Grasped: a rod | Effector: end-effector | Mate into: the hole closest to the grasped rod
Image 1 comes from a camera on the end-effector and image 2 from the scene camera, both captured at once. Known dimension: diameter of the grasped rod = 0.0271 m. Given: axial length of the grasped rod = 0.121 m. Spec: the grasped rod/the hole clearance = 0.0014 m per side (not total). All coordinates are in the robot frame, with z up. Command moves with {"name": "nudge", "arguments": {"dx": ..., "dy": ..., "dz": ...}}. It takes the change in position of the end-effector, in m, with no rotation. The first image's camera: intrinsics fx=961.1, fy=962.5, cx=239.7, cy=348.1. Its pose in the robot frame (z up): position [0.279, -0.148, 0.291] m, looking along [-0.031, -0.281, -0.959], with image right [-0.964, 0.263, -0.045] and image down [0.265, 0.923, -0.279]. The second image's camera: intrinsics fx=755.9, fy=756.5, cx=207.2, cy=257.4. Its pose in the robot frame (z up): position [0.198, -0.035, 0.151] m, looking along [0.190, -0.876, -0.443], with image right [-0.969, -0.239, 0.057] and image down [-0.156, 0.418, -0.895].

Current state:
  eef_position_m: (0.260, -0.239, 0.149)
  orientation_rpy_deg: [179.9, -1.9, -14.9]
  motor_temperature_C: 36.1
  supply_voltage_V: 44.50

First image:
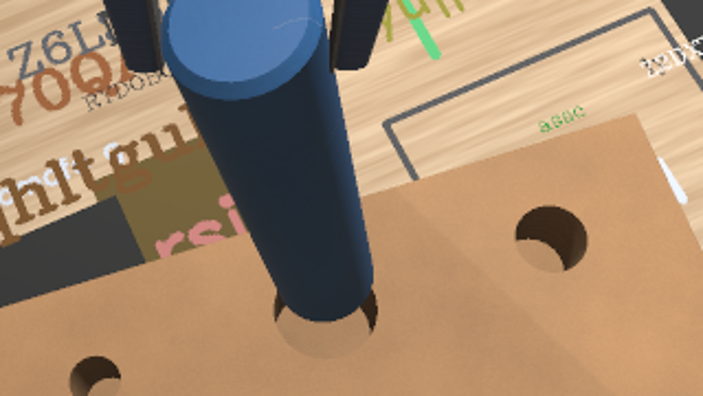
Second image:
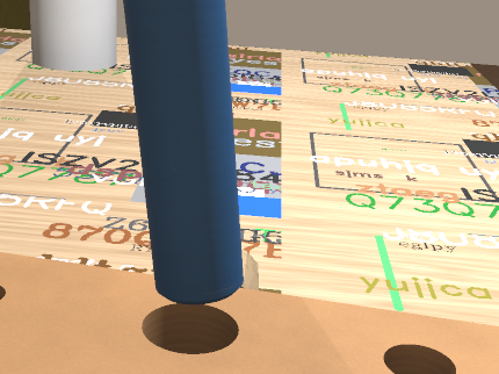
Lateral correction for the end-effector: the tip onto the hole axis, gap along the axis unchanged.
{"name": "nudge", "arguments": {"dx": 0.001, "dy": 0.005, "dz": 0.000}}
